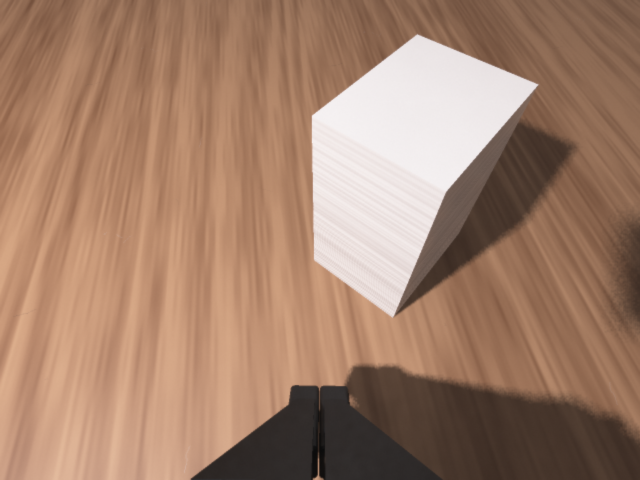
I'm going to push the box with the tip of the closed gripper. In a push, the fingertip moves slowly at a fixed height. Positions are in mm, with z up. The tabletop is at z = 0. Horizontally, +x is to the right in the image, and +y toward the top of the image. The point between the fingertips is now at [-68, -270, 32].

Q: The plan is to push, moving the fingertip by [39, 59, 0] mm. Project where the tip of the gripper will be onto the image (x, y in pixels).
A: [411, 250]

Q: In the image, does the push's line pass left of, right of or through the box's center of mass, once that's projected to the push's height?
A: Right of it

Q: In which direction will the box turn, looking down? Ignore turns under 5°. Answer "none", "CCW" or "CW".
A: CCW

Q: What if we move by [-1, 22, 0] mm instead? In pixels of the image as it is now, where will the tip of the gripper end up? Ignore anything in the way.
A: [316, 335]

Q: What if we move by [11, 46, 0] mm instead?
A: [346, 277]

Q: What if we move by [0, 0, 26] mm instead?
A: [319, 379]
